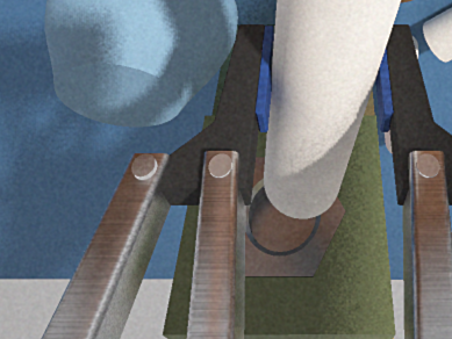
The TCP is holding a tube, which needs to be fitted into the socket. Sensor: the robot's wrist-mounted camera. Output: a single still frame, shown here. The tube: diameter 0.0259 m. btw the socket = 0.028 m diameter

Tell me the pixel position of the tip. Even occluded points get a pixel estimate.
(302, 177)

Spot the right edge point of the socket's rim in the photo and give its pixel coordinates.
(315, 204)

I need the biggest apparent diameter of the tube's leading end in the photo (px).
78 px

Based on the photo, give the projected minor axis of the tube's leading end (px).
76 px

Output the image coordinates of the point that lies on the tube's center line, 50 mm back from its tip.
(318, 94)

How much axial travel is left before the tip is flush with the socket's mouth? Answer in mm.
44.2 mm

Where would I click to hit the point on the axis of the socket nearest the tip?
(274, 166)

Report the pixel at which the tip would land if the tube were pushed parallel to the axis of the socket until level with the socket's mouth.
(305, 221)

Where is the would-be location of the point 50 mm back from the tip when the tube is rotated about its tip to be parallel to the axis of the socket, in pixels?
(296, 101)

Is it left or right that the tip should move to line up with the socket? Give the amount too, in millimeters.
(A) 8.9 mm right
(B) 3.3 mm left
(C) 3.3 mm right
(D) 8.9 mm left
D

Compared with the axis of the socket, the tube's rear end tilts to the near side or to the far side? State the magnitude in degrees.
Far side, 1 degree

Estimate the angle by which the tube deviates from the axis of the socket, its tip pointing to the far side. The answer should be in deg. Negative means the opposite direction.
-1

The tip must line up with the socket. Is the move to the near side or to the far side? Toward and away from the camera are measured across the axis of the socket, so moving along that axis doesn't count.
Far side

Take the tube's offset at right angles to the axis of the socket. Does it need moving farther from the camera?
Yes.
